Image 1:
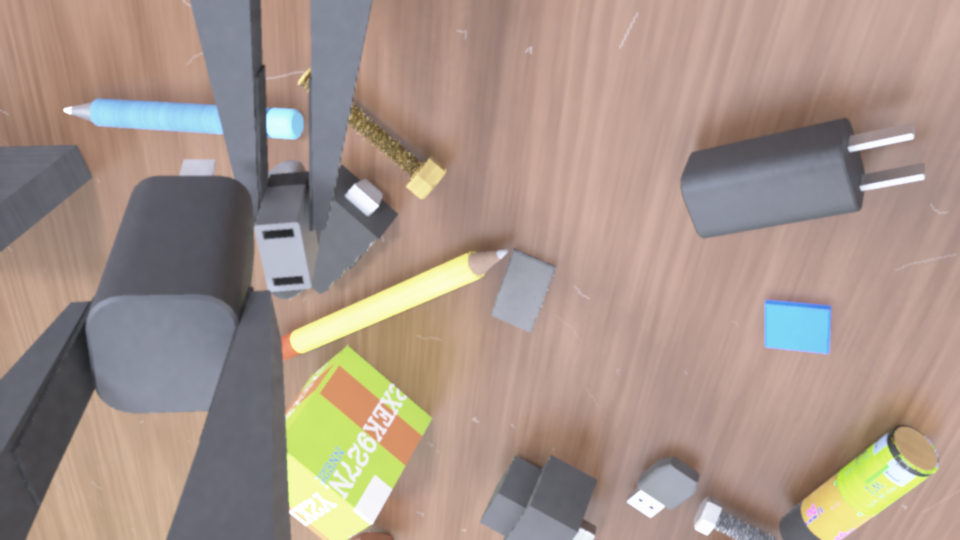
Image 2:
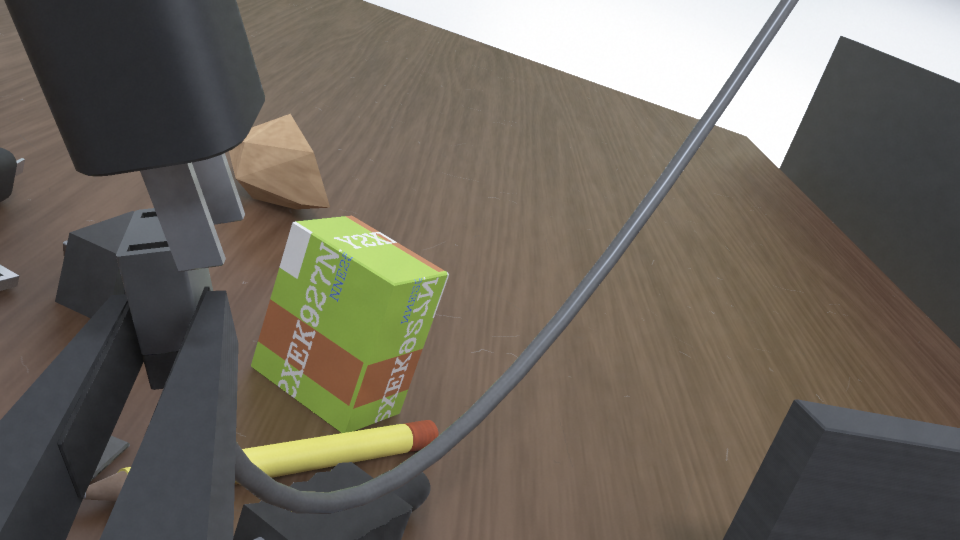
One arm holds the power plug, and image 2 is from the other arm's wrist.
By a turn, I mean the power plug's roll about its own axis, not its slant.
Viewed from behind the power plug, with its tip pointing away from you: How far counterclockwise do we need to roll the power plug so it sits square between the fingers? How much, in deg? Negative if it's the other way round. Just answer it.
8
